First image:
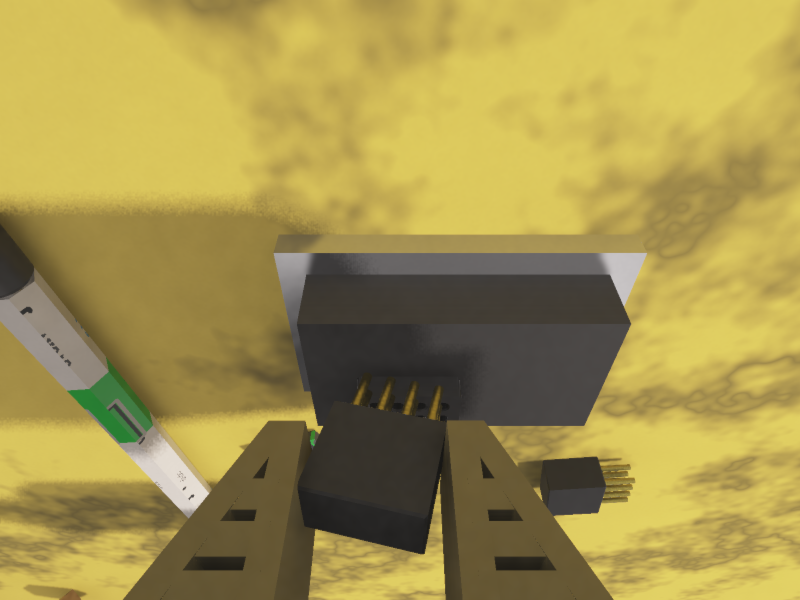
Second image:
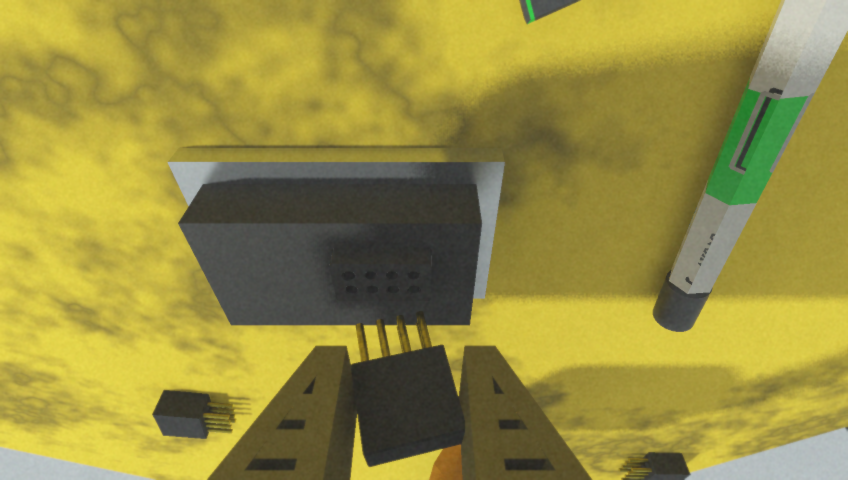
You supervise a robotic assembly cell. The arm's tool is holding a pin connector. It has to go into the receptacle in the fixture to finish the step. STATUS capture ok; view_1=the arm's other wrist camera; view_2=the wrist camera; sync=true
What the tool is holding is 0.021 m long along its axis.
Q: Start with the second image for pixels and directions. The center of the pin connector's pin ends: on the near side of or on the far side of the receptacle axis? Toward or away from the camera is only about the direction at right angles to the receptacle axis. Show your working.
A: The second image: leading end at (390, 323), receptacle at (382, 283)
The first image: leading end at (402, 390), receptacle at (408, 413)
Let g be the gap along the axis, d the offset away from the second image's camera, and s the offset to the right in the second image
s ≈ 2.0 mm
In the second image it looks 6.9 mm out along the axis: 0.75 g + 0.66 d - 0.01 s = 6.9
In the first image it looks -3.2 mm out along the axis: 0.84 g - 0.54 d - 0.07 s = -3.2
Solving: g = 1.8 mm, d = 8.5 mm
So: far side
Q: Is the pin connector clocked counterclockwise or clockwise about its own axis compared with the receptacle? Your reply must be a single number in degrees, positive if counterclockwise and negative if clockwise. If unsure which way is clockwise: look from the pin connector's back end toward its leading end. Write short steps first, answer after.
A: Across its leading end, its midline runs from (357, 330) to (422, 317)
Matched to the receptacle, that would run from (357, 330) to (422, 317)
So it's rolled about 0°
So: 0
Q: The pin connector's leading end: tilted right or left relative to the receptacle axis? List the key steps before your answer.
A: Leading end at (390, 323)
20 mm back along its center line: (414, 442)
If it were straight, that would be at (382, 439)
The difference has a component of 33.7 px right
At about 6.88 px/mm, that's 33.7 / 6.88 = 4.9 mm
Its back end leans asin(4.9 / 20) = 14° that way, so its leading end points left
So: left
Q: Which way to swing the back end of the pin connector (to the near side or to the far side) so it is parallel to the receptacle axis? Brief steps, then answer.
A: If it were straight, the pin connector would be seen about 54° from end-on
It's seen about 62° from end-on
Its back end leans 62 - 54 = 8° to the far side, so its leading end points to the near side
So: near side
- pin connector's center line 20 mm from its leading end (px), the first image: (363, 514)
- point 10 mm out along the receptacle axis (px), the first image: (409, 472)
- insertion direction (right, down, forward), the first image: [0.00, -0.70, 0.71]
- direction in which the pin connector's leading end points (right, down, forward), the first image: [0.23, -0.57, 0.79]
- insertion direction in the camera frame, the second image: [0.00, -0.69, 0.72]
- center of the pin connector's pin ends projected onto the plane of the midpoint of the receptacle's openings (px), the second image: (390, 315)
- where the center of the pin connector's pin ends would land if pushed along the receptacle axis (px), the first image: (402, 380)
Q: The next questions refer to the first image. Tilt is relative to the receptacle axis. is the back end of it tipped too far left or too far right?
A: left
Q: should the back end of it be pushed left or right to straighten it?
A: right
